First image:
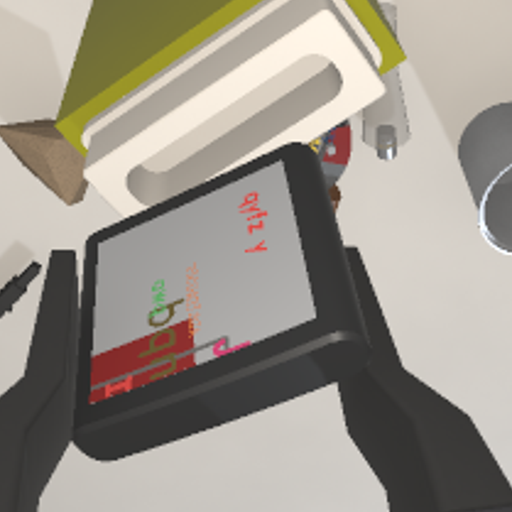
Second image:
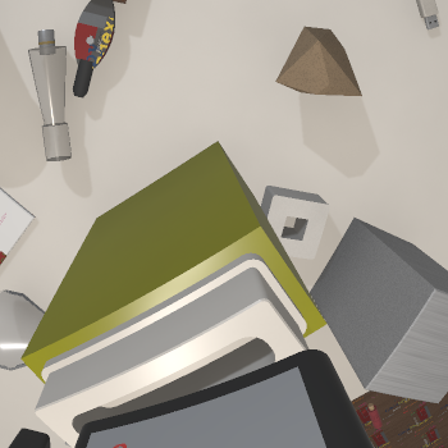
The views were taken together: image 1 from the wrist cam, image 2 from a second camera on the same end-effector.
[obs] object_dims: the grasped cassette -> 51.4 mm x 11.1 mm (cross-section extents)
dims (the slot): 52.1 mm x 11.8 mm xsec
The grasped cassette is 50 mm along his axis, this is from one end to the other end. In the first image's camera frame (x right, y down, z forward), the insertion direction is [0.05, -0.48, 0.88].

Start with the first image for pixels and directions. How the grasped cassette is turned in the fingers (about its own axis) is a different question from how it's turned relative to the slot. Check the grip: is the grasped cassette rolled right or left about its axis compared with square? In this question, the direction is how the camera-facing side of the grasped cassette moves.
left
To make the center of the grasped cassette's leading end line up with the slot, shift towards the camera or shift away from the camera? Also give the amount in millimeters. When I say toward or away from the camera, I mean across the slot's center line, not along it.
towards, 8.8 mm
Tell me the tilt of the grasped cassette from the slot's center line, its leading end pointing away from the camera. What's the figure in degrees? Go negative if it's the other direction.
-4
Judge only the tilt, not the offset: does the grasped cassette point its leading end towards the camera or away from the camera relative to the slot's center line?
towards
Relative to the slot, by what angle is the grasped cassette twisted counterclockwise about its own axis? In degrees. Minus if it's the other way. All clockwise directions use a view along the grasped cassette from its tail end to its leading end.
-8
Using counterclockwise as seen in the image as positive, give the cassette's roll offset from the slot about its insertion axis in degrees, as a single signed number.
-8
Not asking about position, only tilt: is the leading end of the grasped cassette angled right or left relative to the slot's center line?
left
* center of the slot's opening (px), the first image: (231, 134)
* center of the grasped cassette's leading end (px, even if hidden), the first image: (199, 206)
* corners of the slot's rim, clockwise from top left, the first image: (116, 178), (319, 45), (351, 87), (150, 214)
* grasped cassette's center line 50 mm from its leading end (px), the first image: (216, 407)
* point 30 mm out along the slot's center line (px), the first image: (236, 220)
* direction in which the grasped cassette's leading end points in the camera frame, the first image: [-0.01, -0.54, 0.84]
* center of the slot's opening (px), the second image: (167, 399)
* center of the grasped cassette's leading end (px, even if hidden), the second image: (202, 410)
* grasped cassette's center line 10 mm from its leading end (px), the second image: (202, 445)
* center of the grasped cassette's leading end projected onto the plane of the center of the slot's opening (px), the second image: (199, 370)
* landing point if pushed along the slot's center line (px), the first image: (199, 171)
